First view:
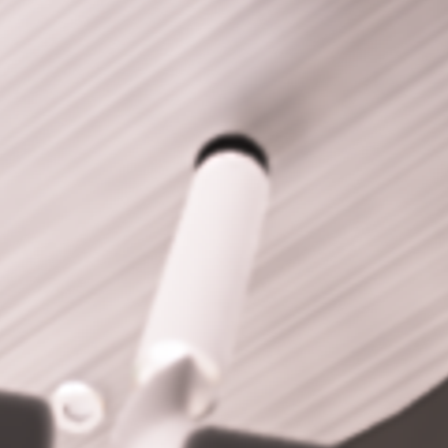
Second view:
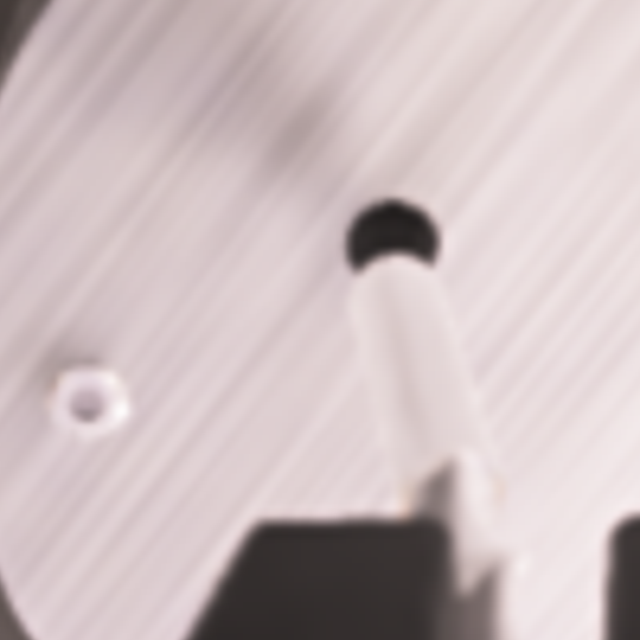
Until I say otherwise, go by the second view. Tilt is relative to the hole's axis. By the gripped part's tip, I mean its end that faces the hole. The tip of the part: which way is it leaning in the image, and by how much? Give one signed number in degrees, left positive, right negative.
3°

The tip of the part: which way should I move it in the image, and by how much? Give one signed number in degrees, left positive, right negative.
-3°

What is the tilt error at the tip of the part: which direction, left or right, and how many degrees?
Left, 3°

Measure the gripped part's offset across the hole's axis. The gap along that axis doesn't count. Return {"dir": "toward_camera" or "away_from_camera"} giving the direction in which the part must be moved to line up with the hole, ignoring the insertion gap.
{"dir": "toward_camera"}

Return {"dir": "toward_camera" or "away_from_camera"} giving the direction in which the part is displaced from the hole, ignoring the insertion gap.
{"dir": "away_from_camera"}
